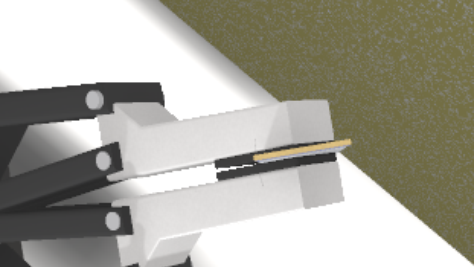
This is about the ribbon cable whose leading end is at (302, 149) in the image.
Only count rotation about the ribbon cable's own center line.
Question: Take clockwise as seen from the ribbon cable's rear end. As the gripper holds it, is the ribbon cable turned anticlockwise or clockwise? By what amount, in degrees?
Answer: 0°

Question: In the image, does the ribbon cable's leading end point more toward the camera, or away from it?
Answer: Toward
